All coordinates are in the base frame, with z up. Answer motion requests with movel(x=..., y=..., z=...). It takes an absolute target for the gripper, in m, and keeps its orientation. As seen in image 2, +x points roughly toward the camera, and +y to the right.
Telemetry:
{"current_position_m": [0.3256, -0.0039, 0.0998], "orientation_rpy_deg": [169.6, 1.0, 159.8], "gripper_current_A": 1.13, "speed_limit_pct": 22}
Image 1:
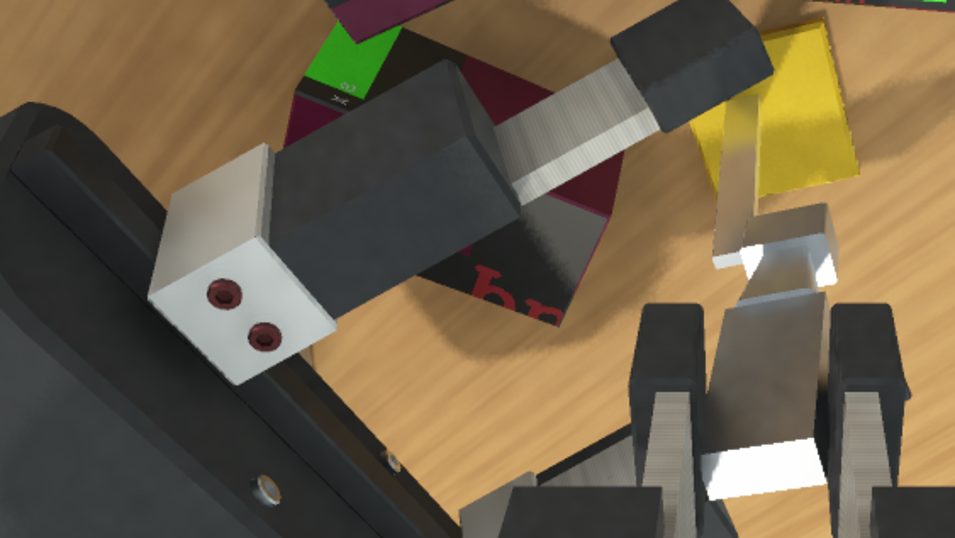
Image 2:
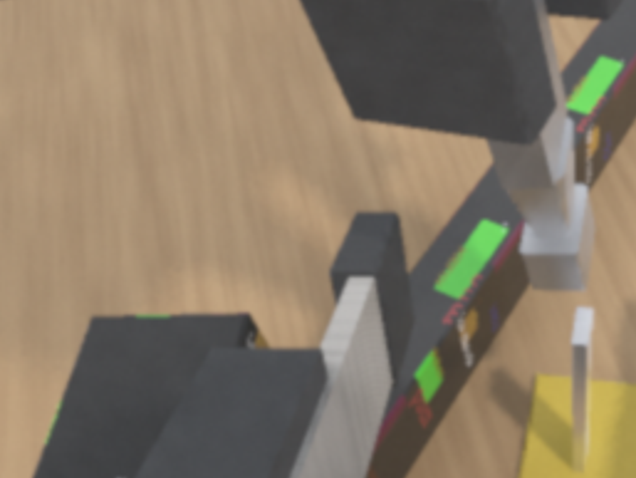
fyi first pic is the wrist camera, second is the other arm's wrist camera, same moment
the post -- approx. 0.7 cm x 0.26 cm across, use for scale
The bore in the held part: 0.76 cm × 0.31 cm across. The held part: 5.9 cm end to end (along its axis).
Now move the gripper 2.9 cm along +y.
movel(x=0.3256, y=0.0251, z=0.0998)
